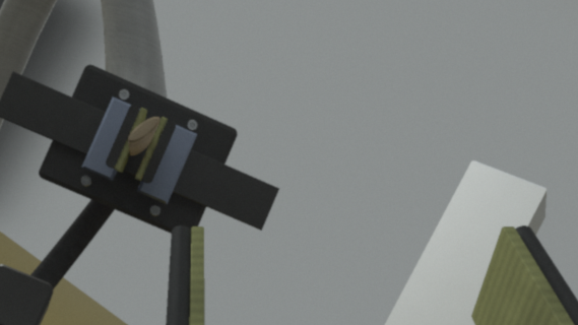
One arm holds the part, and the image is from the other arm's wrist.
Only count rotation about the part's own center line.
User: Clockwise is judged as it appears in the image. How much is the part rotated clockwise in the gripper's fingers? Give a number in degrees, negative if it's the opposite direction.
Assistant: 29
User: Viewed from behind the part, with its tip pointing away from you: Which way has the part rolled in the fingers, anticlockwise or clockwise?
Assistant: Anticlockwise
